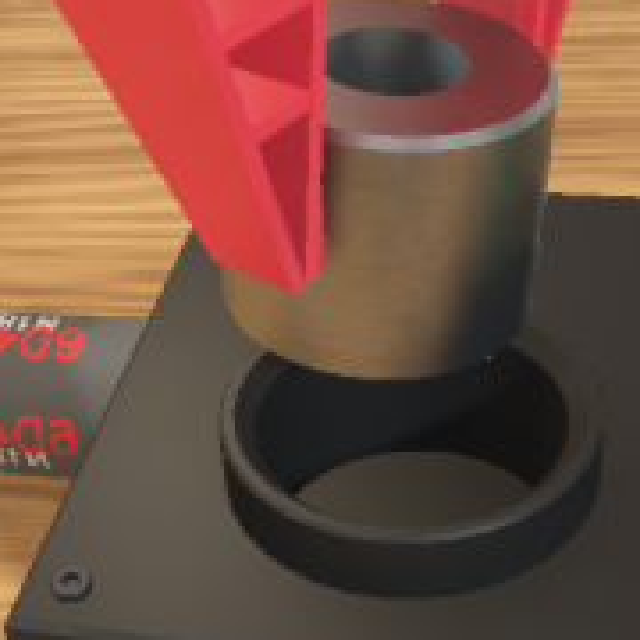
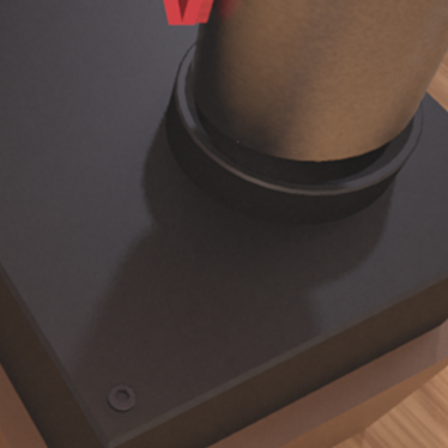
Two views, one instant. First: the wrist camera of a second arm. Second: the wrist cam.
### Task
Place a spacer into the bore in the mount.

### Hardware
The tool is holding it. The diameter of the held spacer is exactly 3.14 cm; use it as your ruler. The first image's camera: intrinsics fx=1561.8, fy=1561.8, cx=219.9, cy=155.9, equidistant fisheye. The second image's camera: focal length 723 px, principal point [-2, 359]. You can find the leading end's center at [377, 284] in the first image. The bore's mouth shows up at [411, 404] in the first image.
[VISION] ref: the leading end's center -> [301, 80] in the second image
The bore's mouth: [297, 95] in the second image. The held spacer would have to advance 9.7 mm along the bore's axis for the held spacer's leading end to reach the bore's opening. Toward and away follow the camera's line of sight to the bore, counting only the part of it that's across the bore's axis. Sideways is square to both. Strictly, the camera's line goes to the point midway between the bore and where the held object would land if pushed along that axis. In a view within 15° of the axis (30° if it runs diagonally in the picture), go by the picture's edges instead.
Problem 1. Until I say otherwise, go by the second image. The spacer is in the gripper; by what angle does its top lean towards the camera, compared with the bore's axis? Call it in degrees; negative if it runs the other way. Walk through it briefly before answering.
Leading end at [301, 80]
10 mm back along its center line: [322, 18]
If it were straight, that would be at [329, 21]
The difference has a component of 1.5 px farther from the camera
At about 5.27 px/mm, that's 1.5 / 5.27 = 0.3 mm
Its top leans asin(0.3 / 10) = 2° that way, so its leading end points closer to the camera
Answer: -2
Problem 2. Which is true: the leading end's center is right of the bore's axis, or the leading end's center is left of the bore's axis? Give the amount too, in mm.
left, 0.4 mm
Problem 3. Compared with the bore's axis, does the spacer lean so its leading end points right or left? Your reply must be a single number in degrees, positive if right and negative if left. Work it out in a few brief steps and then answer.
Leading end at [301, 80]
10 mm back along its center line: [322, 18]
If it were straight, that would be at [329, 21]
The difference has a component of 7.4 px left
At about 7.81 px/mm, that's 7.4 / 7.81 = 0.9 mm
Its top leans asin(0.9 / 10) = 5° that way, so its leading end points right
Answer: 5
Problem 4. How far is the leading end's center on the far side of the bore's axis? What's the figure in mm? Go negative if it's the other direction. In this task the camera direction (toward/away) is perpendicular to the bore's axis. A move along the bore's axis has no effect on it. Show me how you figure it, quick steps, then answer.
The second image: leading end at [301, 80], bore at [297, 95]
The first image: leading end at [377, 284], bore at [411, 404]
Let g be the gap along the axis, d the offset away from the second image's camera, and s the offset to the right in the second image
s ≈ -0.4 mm
In the second image it looks 2.0 mm out along the axis: 0.75 g + 0.66 d = 2.0
In the first image it looks 12.2 mm out along the axis: 0.77 g - 0.57 d - 0.28 s = 12.2
Solving: g = 9.7 mm, d = -8.0 mm
Answer: -8.0
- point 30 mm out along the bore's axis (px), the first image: [403, 146]
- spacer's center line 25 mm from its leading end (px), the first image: [392, 61]
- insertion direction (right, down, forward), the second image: [0.02, 0.43, 0.90]
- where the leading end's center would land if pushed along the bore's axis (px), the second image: [279, 128]
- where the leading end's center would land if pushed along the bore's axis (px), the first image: [380, 360]
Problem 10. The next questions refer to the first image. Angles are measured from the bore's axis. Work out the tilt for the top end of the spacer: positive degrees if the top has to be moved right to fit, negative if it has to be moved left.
-6°
